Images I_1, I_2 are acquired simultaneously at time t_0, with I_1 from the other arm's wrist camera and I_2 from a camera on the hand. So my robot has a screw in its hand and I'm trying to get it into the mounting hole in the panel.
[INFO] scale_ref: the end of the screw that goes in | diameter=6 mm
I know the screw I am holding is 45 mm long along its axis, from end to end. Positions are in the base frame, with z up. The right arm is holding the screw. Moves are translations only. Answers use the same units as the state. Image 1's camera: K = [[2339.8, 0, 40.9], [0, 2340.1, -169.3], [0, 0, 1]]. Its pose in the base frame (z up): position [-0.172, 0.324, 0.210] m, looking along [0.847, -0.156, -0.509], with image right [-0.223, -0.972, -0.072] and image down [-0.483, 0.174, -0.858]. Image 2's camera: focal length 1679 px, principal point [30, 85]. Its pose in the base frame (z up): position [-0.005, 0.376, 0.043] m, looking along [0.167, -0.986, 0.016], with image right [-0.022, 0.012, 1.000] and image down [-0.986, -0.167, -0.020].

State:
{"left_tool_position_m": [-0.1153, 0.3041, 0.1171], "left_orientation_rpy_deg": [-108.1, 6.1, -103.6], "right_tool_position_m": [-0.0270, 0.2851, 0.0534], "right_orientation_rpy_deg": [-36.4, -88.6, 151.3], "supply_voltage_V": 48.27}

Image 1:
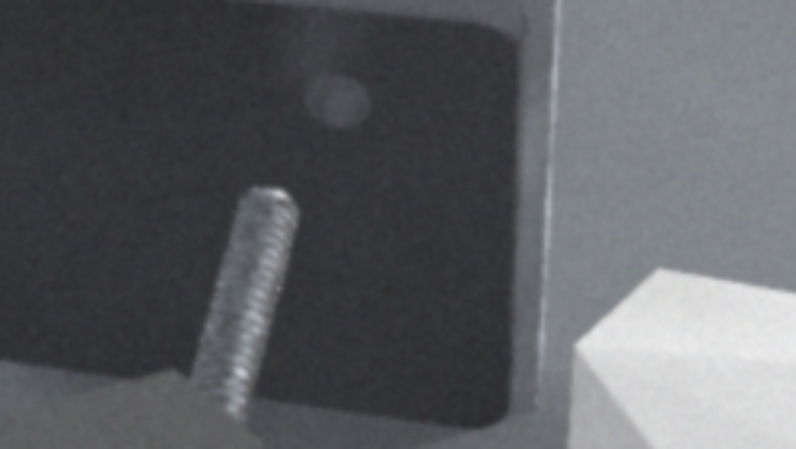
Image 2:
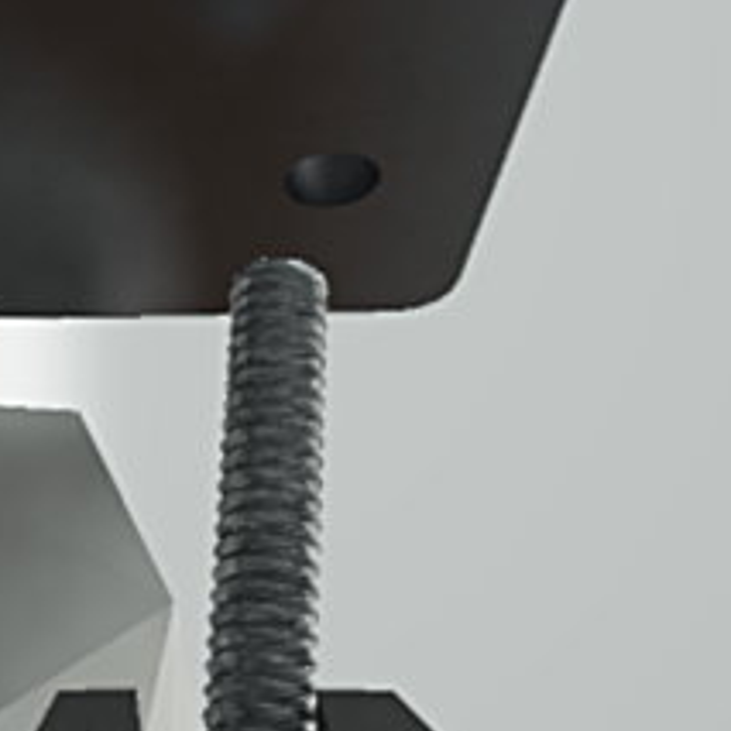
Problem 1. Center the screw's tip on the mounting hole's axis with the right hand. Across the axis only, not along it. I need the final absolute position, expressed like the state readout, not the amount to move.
[-0.0294, 0.2808, 0.0588]
